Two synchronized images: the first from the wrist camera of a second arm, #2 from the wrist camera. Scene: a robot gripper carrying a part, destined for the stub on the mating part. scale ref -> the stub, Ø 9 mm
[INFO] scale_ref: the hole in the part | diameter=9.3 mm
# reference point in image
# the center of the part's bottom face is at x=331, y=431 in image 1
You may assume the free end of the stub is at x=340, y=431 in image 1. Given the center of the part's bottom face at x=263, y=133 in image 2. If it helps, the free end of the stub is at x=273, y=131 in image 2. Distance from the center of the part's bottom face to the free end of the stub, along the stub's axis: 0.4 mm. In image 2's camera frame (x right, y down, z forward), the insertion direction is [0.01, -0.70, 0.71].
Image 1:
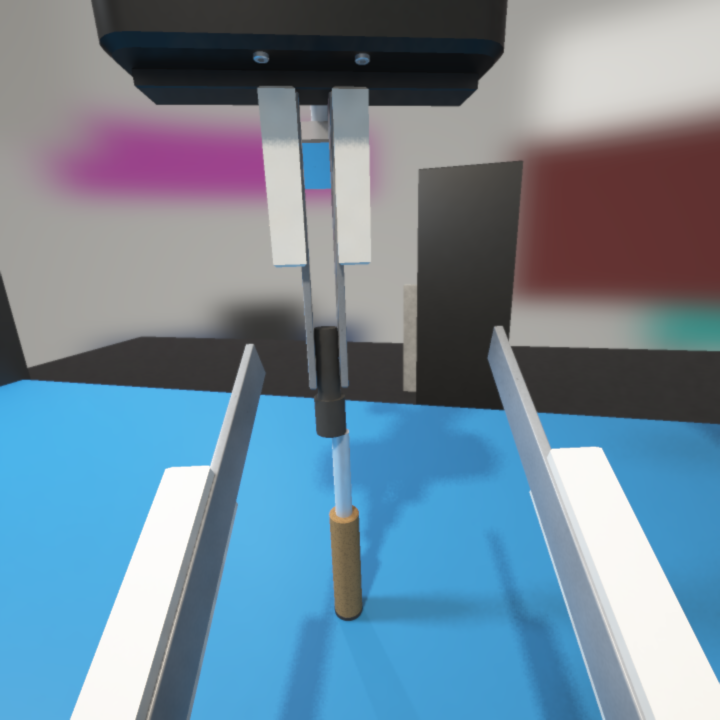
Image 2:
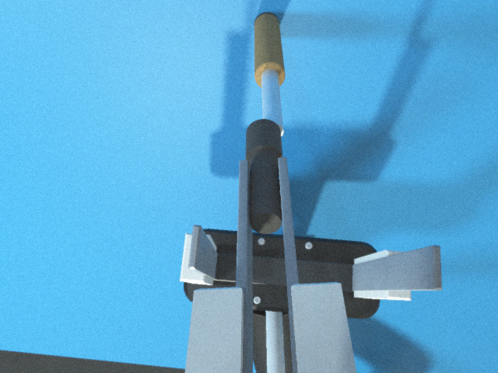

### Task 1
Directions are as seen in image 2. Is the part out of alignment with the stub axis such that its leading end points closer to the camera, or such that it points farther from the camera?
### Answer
Farther
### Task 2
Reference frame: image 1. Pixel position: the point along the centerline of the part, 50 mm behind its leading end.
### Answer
x=325, y=333
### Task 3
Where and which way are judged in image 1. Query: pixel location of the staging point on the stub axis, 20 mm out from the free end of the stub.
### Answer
x=338, y=394
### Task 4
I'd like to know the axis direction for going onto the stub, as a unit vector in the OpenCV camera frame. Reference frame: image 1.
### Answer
[0.03, 0.96, 0.28]
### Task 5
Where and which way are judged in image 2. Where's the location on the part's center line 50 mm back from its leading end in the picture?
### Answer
x=265, y=217
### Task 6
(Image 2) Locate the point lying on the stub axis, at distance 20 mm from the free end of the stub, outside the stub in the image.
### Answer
x=275, y=161
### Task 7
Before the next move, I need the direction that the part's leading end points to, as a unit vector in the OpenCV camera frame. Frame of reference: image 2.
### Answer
[0.01, -0.68, 0.73]
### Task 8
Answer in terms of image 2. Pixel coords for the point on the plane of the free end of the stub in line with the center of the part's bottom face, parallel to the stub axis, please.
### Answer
x=263, y=132
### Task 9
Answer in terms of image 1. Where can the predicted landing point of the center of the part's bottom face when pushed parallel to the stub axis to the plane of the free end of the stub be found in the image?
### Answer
x=331, y=432
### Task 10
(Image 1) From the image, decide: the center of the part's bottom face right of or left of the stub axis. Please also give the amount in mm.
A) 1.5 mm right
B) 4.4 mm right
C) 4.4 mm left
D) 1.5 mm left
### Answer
C
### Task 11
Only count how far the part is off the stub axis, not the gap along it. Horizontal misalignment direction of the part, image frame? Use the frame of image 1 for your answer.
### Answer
left
